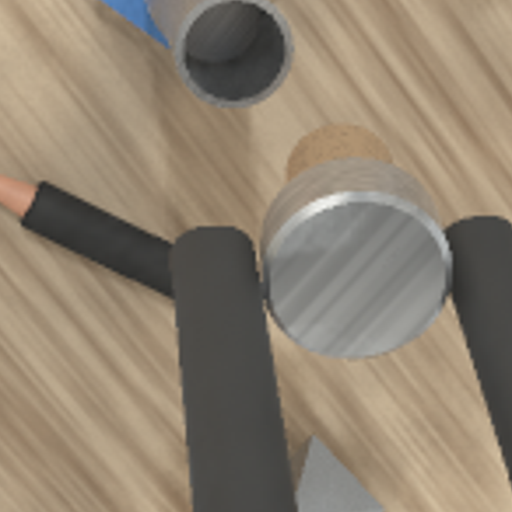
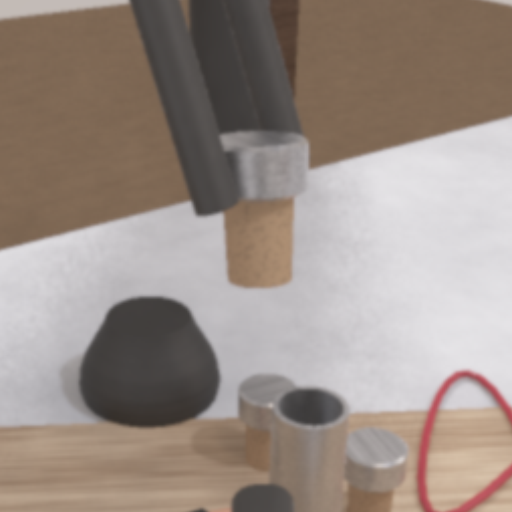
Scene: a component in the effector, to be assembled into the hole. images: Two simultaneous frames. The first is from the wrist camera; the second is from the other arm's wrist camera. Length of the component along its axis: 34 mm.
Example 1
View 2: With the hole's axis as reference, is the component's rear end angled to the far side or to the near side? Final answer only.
far side
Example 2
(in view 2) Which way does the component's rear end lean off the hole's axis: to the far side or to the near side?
far side
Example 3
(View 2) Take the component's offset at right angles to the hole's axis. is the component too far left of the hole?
yes
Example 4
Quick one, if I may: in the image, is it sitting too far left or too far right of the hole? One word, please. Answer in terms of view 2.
left
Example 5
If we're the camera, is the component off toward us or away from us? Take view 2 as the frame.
toward us
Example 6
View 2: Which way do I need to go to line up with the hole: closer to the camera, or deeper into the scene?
Deeper into the scene.
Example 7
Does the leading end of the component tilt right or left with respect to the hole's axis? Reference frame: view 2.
right
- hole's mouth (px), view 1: [234, 50]
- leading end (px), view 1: [339, 173]
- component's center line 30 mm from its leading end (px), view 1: [355, 265]
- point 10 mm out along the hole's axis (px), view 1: [241, 62]
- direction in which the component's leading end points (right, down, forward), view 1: [0.10, -0.23, 0.97]
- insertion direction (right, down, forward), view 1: [-0.01, -0.11, 0.99]
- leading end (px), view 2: [259, 278]
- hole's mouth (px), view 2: [310, 406]
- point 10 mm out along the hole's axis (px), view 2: [313, 374]
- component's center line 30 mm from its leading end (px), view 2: [257, 157]
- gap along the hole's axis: 3.97 cm
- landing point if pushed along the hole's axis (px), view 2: [255, 414]
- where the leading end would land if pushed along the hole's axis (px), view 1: [297, 110]
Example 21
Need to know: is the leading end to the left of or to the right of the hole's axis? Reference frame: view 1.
right
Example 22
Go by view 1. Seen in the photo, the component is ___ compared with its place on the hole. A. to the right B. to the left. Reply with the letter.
A
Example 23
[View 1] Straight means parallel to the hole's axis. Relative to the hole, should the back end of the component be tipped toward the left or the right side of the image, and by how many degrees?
Toward the right side, 6.3 degrees
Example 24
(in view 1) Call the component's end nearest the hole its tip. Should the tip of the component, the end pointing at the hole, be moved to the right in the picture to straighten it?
No
